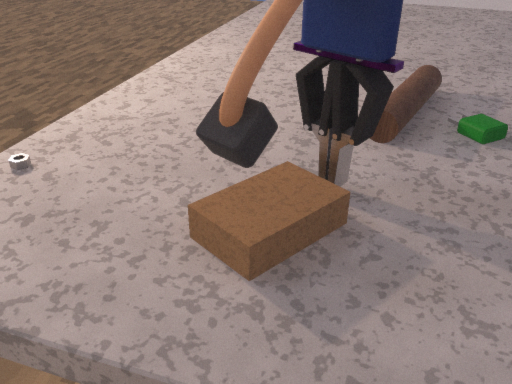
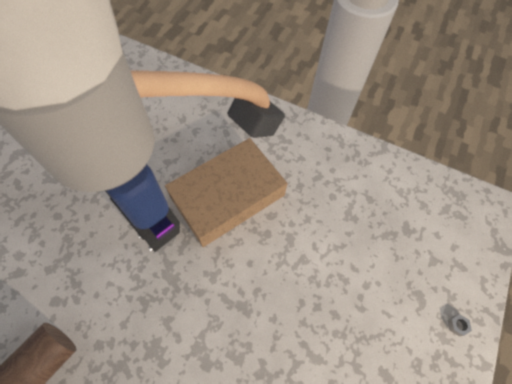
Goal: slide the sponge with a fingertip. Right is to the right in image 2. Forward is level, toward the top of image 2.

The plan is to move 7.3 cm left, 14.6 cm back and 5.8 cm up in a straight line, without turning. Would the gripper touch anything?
No.
